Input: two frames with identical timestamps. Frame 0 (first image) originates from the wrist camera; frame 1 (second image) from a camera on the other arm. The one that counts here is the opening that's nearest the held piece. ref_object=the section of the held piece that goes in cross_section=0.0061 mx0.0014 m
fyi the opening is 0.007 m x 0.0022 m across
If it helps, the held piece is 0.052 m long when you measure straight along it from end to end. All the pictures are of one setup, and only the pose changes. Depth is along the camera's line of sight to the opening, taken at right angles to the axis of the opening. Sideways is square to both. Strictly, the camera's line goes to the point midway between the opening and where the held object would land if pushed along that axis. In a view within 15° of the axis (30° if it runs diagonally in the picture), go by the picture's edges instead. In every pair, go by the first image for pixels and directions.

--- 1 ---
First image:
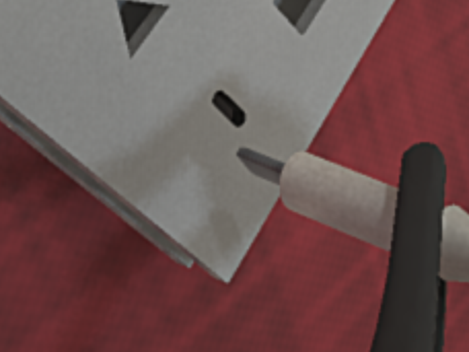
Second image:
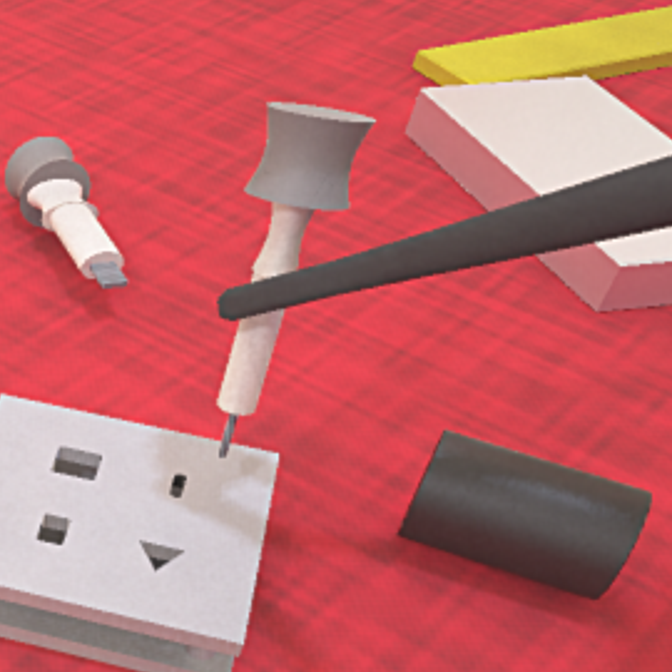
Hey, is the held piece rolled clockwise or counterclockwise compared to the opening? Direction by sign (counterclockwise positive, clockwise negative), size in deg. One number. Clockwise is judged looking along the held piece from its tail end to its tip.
1

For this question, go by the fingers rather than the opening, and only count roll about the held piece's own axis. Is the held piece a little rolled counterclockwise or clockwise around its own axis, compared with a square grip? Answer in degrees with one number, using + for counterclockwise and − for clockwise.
25

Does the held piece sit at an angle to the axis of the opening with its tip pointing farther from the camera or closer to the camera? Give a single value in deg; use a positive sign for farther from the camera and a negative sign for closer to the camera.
-16

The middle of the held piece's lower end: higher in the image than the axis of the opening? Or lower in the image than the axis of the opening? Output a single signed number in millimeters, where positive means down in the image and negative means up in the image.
5.3

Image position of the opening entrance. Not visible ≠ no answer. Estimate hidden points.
[229, 108]

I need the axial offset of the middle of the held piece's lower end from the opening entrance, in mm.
8.2

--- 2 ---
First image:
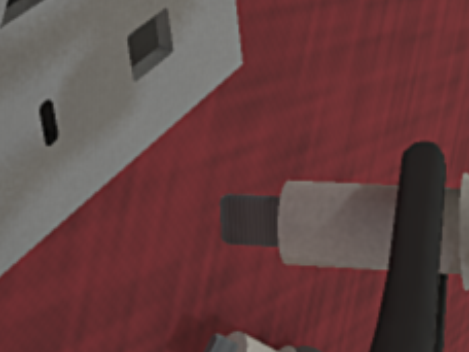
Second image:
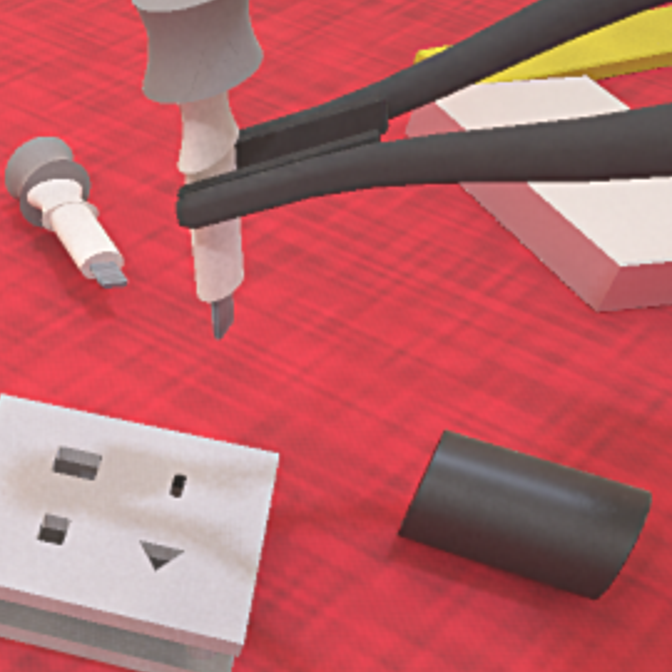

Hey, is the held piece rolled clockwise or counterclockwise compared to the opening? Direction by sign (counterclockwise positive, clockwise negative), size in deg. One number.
-15

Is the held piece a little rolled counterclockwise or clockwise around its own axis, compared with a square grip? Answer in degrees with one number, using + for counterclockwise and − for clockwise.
-16

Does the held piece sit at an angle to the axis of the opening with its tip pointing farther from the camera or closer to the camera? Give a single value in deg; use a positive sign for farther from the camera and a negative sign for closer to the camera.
-8

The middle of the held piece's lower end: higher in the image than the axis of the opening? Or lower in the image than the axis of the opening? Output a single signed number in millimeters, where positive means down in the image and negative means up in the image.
2.0

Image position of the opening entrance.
[48, 122]

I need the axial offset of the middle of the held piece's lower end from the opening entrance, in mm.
28.4

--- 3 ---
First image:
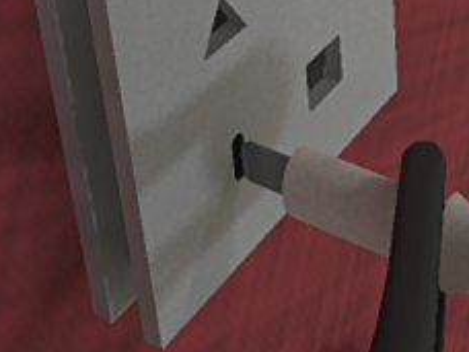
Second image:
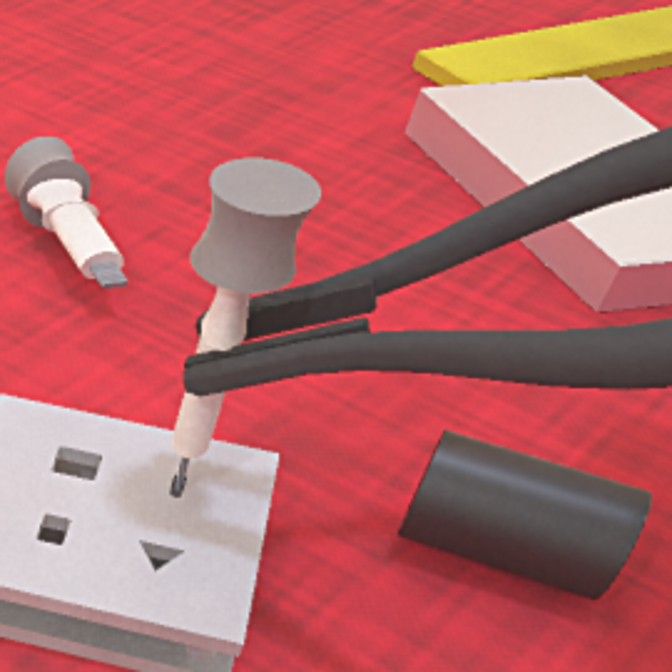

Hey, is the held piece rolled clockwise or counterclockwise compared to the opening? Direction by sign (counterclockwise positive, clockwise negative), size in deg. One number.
0

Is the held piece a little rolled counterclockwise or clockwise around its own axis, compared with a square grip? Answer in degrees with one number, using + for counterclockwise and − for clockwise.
0

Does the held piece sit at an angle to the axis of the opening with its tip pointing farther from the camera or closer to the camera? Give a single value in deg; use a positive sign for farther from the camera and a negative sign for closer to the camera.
0

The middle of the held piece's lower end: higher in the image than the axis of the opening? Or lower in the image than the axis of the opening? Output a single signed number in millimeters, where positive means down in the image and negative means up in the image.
0.0

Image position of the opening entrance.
[239, 156]

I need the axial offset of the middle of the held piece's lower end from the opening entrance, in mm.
1.0

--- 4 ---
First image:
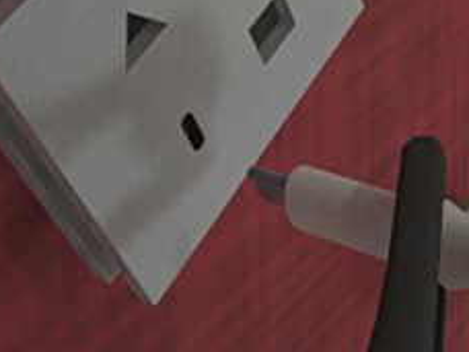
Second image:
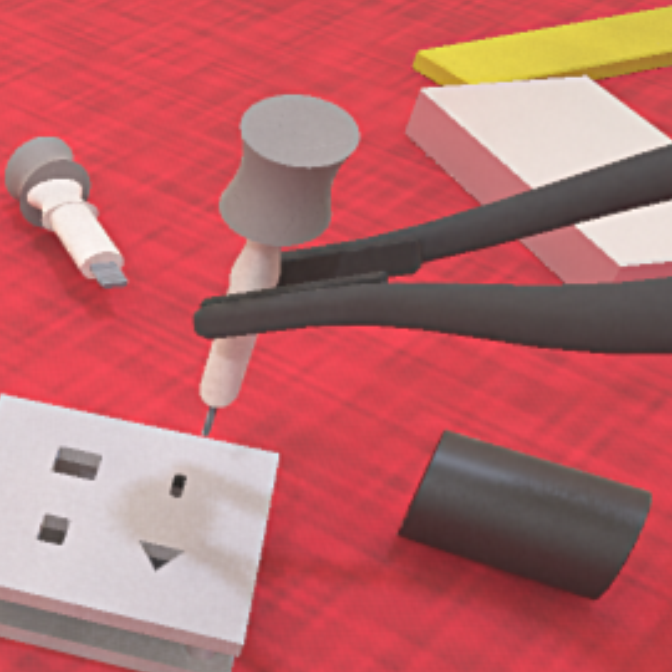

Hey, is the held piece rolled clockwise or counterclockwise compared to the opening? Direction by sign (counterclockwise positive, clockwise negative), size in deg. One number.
-2

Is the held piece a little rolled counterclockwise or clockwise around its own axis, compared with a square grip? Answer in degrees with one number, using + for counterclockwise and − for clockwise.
15

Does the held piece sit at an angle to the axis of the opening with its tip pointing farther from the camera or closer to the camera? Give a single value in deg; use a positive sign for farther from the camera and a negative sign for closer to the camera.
7

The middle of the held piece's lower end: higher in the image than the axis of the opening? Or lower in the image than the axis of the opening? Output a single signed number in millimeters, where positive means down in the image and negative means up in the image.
2.8

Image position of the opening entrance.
[193, 131]

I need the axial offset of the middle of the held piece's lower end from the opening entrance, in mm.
11.3

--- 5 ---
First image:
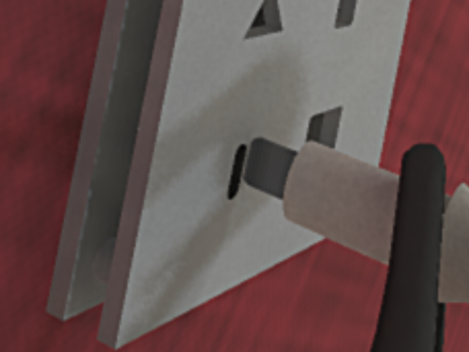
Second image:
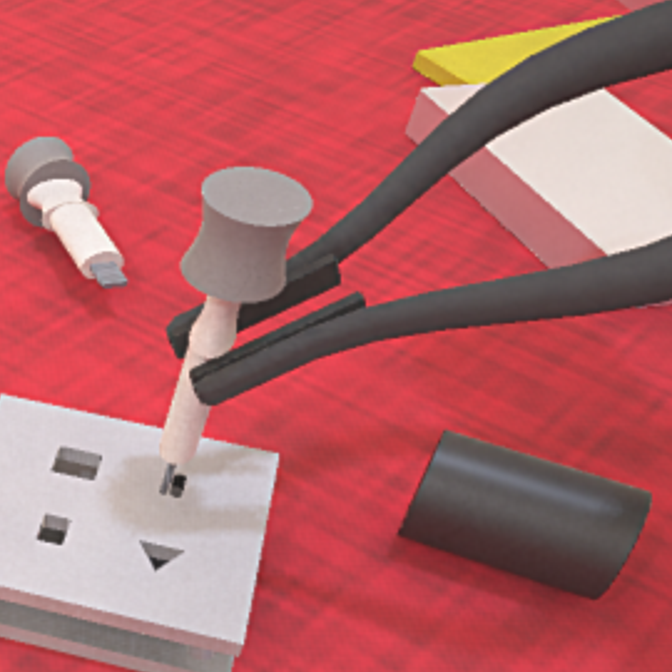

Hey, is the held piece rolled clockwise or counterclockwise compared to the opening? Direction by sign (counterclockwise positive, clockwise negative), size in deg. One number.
-3

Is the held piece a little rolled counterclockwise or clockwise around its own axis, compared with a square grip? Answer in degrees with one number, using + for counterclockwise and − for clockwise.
-29

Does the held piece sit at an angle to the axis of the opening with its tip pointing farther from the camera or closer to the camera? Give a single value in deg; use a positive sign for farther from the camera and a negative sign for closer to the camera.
1

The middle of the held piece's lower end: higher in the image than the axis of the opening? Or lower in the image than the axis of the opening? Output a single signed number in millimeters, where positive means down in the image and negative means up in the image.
-1.9

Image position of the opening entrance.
[236, 171]

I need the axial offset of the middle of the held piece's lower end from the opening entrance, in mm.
0.2
